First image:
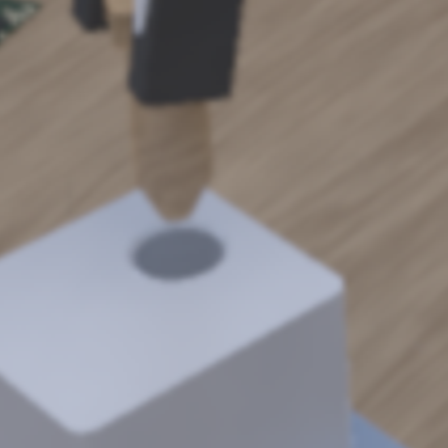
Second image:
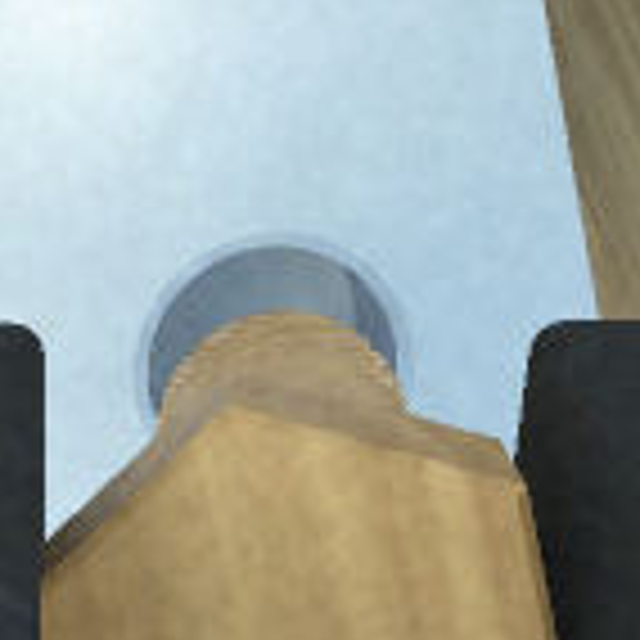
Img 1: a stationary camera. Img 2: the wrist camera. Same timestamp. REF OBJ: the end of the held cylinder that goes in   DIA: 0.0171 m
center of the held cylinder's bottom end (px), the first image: (175, 209)
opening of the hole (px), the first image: (178, 250)
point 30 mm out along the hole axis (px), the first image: (168, 135)
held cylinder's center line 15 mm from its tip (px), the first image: (172, 155)
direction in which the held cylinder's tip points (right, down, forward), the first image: [-0.04, 0.86, 0.51]
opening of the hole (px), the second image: (273, 374)
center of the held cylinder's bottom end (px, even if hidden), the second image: (279, 404)
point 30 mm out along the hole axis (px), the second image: (322, 467)
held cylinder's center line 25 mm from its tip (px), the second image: (284, 488)
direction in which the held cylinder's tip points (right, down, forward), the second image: [0.15, -0.33, 0.93]
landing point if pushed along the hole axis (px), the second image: (264, 374)
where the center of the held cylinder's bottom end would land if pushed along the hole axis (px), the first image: (179, 251)
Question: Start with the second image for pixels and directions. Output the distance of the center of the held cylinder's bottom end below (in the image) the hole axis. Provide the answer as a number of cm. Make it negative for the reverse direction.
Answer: 0.00
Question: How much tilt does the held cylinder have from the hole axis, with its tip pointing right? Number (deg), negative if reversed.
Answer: 5.4
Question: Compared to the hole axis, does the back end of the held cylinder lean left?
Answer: yes
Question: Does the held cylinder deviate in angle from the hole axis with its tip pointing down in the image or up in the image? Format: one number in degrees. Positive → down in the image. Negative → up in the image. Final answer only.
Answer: 0.5
